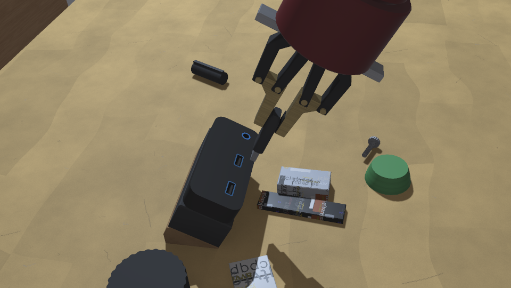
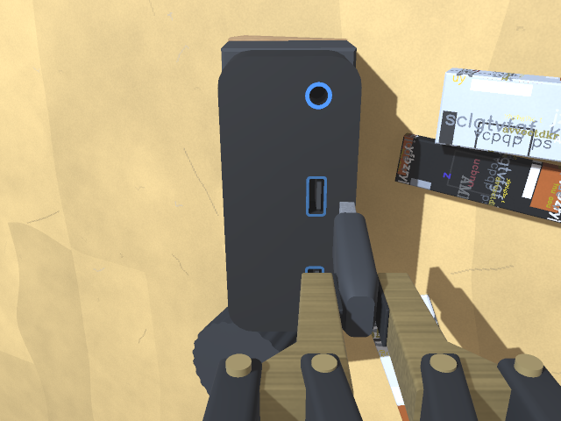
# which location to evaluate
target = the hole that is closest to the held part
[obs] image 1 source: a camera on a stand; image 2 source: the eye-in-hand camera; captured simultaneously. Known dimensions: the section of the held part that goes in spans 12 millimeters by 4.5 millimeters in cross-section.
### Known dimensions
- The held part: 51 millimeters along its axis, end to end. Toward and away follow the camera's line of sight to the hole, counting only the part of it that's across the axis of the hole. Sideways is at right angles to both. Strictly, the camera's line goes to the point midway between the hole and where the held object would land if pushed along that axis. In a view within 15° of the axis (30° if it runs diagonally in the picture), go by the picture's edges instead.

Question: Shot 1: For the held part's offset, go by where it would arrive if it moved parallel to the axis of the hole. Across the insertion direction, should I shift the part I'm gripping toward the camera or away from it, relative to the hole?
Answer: I should shift it away from the camera.
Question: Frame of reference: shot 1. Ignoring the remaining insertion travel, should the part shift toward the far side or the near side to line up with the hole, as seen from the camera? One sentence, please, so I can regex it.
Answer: It should shift toward the far side.
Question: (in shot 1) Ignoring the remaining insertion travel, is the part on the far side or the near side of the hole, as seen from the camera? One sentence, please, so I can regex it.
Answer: It is on the near side.
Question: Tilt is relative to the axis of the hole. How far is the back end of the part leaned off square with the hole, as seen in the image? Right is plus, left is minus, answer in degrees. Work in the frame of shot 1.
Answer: -3°
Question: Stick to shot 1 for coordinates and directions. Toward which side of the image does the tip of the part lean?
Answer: Right
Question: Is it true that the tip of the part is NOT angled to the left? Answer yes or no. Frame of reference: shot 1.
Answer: yes
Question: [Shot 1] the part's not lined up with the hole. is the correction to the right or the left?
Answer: to the left
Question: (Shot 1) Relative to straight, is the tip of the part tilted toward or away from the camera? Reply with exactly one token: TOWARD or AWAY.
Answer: AWAY
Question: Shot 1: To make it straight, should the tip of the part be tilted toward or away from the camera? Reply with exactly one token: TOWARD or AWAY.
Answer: TOWARD
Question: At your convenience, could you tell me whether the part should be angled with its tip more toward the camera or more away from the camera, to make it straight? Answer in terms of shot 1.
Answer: Toward
